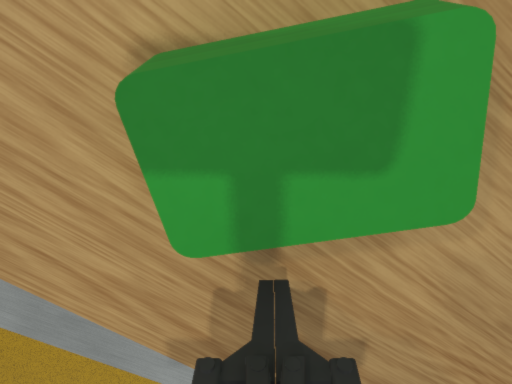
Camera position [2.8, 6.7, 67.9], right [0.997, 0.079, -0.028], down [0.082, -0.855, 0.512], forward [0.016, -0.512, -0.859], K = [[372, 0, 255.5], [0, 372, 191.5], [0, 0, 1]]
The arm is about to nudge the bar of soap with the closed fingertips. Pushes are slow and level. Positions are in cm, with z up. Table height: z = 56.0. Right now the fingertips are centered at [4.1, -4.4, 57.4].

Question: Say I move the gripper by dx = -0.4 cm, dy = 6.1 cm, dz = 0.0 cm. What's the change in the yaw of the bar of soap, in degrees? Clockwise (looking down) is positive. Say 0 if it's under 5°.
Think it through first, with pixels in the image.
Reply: The push goes from [274, 298] to [282, 160].
In the image, it goes mostly up.
The center of mass is at [302, 137].
The push's line passes left of the center of mass.
Pushing up, left of the center of mass, turns it clockwise.
Answer: 13

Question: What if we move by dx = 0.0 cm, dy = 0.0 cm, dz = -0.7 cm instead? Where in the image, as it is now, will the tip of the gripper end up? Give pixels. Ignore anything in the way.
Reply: [273, 285]
